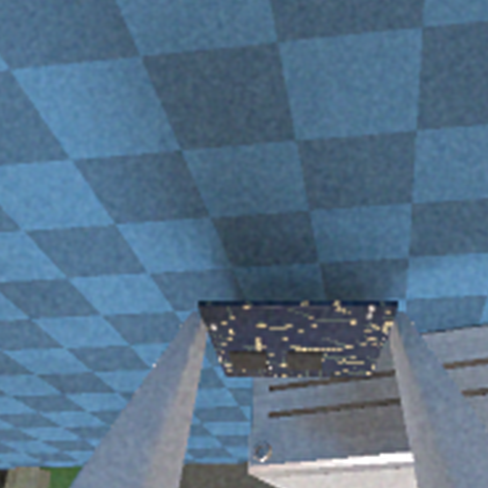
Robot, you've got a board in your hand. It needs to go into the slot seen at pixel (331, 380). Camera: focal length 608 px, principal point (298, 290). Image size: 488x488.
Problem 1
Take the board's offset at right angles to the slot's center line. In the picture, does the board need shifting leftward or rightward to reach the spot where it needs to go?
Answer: It needs shifting rightward.

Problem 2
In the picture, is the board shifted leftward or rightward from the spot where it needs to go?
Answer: It's shifted leftward.

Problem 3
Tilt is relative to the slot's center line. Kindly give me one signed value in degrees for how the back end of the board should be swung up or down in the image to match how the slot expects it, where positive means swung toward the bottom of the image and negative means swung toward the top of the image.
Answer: -5°

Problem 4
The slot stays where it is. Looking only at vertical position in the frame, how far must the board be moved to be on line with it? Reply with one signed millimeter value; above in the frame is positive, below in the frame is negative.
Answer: +2.7 mm

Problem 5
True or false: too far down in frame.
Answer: True

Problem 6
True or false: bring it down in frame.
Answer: False

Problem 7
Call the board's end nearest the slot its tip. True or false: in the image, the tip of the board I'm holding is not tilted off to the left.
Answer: False
